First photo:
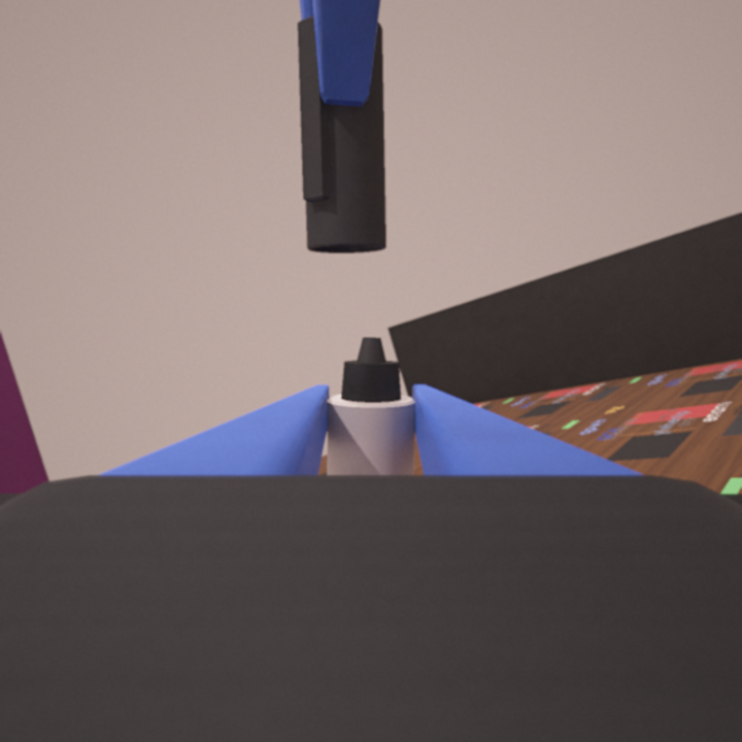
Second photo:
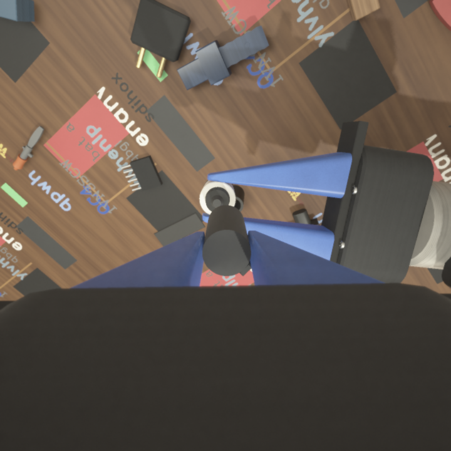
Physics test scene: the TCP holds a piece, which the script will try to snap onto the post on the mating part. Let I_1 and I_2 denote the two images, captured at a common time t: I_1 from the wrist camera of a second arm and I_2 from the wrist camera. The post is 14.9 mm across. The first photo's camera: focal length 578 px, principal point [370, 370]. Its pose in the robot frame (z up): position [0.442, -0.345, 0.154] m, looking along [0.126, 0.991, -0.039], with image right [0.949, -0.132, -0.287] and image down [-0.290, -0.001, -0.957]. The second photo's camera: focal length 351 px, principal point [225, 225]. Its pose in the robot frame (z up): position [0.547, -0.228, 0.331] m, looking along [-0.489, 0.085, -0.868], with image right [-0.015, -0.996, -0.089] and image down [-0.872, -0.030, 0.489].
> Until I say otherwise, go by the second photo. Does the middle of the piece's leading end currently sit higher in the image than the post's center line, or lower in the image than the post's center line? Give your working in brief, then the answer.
Leading end at [226, 222], post at [217, 203]
Gap along the axis ≈ 20.3 mm
Pushed straight on, it lands at [225, 214]
Its miss has a component of 11.8 px toward the bottom of the picture
Scale that way ≈ 1.77 px/mm
Offset = 11.8 / 1.77 = 6.7 mm
=> lower

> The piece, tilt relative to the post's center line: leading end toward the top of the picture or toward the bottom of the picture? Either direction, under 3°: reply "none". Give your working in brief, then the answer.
Leading end at [226, 222]
30 mm back along its center line: [226, 239]
If it were straight, that would be at [226, 237]
The difference has a component of 2.1 px toward the bottom of the picture
At about 2.3 px/mm, that's 2.1 / 2.3 = 0.9 mm
Its tail end leans asin(0.9 / 30) = 2° that way, so its leading end points toward the top of the picture
=> none
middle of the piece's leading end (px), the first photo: [346, 249]
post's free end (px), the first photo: [371, 337]
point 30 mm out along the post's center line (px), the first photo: [372, 211]
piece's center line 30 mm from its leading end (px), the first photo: [343, 113]
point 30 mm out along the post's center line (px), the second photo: [215, 213]
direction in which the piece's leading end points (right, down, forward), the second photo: [0.00, -0.25, 0.97]
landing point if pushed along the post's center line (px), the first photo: [346, 338]
